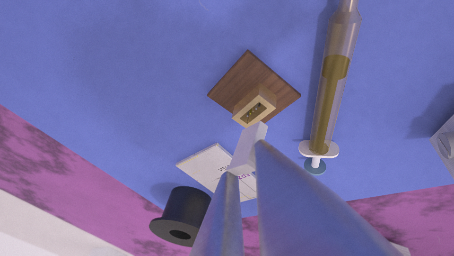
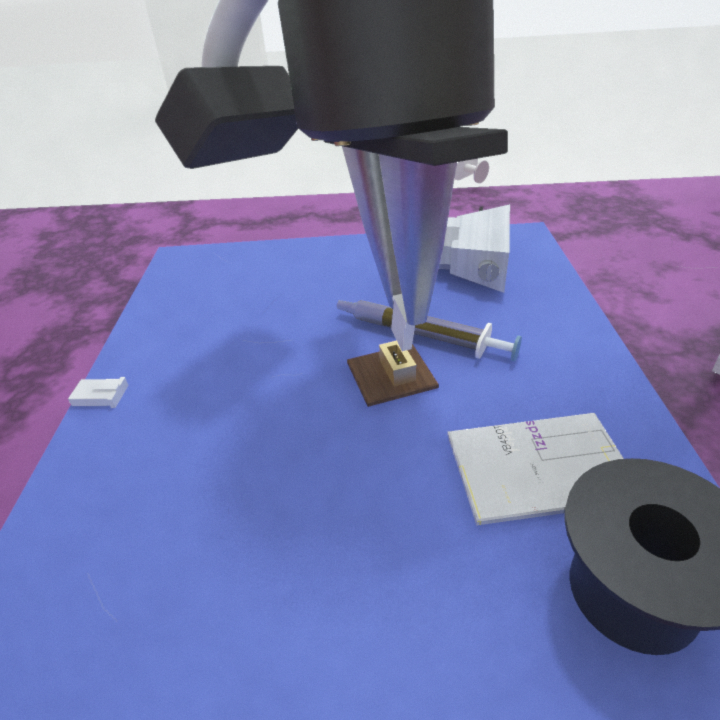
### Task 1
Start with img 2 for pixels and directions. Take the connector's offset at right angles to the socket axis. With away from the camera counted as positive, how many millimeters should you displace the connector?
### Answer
-0.7 mm

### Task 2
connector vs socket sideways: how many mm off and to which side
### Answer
1.9 mm, right

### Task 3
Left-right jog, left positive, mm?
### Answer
1.9 mm

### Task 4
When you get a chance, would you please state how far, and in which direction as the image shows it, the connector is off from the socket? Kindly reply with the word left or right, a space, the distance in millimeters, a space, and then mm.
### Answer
right 1.9 mm

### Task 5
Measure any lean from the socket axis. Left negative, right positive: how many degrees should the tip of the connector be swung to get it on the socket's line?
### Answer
5°

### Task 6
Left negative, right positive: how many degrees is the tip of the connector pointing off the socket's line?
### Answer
-5°

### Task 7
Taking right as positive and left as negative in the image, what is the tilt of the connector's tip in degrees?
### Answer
-5°

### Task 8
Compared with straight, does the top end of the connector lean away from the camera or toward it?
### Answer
toward
